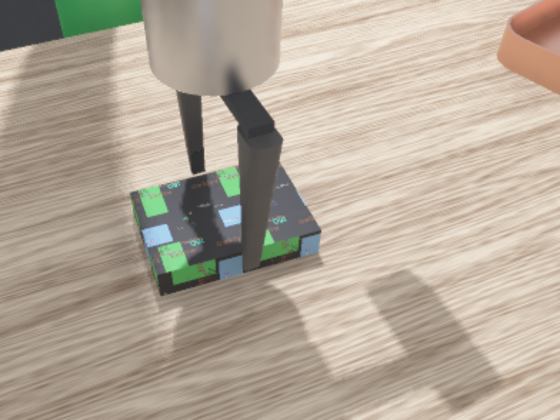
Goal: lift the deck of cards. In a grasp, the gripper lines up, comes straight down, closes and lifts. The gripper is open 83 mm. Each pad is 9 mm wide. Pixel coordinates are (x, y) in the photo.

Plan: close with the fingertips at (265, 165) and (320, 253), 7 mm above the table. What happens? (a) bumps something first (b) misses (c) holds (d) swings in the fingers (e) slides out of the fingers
c
